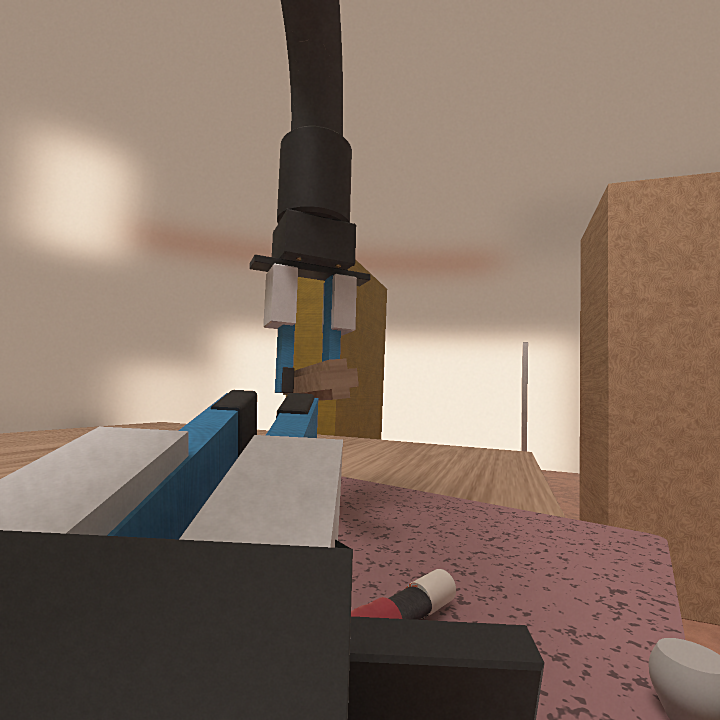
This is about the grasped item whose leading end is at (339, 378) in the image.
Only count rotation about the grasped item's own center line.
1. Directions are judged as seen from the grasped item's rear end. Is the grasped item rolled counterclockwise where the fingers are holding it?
no
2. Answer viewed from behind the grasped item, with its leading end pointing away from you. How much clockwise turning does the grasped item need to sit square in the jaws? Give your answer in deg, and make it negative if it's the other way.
-7.6
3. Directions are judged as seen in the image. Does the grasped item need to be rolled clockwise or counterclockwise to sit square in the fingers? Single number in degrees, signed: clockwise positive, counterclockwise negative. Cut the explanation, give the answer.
+7.6
